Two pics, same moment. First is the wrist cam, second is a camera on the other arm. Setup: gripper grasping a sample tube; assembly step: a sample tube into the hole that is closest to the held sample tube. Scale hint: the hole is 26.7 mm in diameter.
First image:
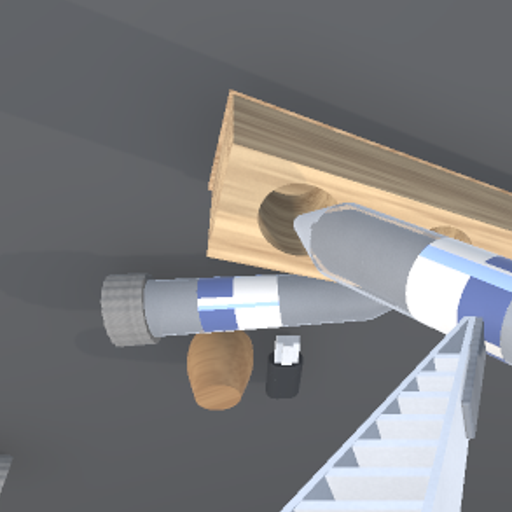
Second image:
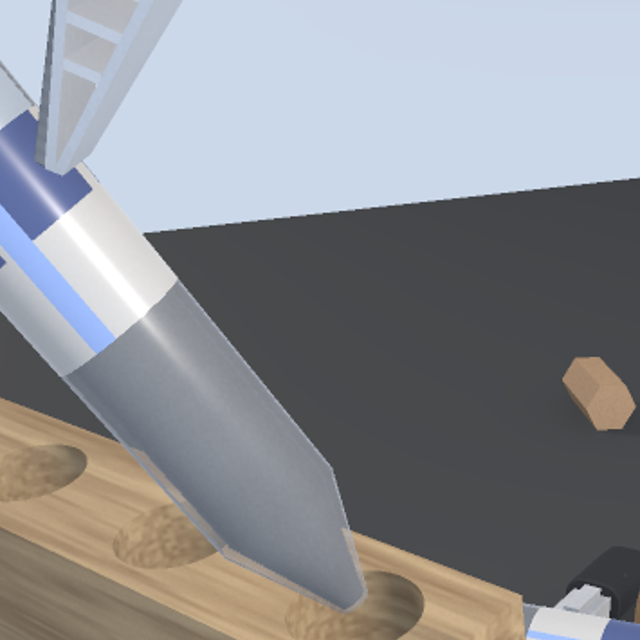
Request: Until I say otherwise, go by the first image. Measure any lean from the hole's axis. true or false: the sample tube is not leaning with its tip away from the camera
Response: false
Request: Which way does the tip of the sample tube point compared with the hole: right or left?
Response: Left
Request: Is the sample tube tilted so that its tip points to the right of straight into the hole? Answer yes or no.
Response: no
